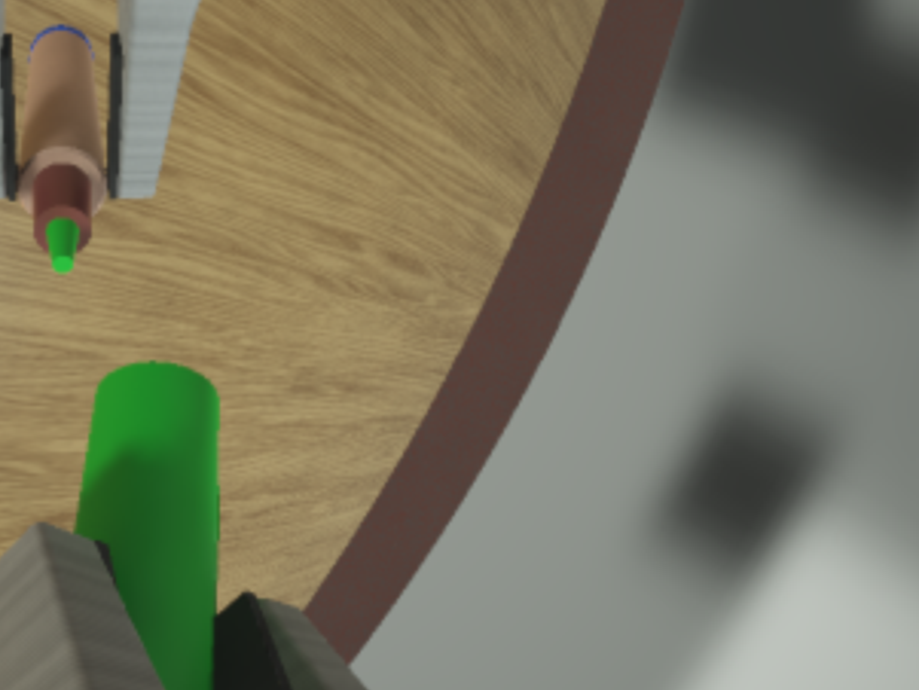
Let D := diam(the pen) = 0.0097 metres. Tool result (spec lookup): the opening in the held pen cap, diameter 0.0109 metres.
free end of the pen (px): [62, 264]
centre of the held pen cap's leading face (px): [157, 398]
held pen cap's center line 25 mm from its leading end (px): [136, 617]
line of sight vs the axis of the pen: 33.6°
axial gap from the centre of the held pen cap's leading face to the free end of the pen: 29.7 mm
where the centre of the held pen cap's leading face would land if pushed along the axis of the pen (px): [134, 249]
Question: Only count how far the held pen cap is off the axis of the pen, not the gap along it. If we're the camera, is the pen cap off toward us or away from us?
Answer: toward us
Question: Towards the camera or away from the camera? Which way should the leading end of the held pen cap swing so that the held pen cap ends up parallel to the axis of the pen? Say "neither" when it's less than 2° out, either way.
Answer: away
